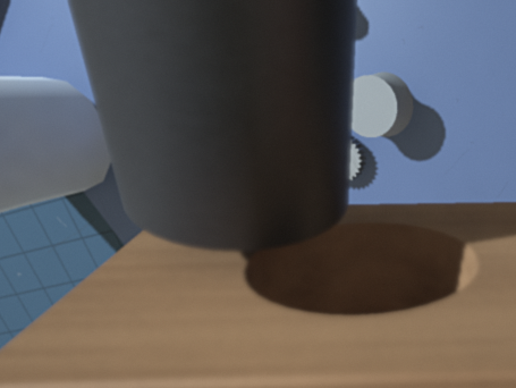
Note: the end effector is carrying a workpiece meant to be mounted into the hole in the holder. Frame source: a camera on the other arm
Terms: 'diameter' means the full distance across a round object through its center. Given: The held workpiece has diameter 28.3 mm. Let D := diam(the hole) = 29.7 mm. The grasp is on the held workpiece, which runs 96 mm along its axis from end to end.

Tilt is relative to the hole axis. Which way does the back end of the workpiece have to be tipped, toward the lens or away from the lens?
Away from the lens
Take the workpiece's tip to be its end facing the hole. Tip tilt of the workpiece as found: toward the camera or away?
As found, the tip is tilted 11° away from the camera.
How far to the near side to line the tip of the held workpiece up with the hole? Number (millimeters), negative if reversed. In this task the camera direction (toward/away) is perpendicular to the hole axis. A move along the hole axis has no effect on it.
10
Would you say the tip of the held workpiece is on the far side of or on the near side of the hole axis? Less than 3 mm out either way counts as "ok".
far side
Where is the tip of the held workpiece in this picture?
(241, 193)
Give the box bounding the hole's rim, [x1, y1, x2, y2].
[244, 222, 478, 315]
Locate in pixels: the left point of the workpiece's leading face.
(124, 192)
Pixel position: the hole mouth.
(363, 260)
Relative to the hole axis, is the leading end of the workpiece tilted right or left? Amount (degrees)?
left, 5°
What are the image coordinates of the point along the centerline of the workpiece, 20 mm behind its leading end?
(223, 22)
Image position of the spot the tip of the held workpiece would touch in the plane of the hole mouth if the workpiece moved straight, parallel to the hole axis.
(250, 241)
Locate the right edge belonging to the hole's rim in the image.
(472, 250)
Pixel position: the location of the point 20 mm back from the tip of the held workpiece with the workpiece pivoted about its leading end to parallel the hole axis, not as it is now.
(209, 17)
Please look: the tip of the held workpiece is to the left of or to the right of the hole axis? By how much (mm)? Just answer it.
left, 14 mm
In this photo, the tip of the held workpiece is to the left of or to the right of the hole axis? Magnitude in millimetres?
left, 14 mm
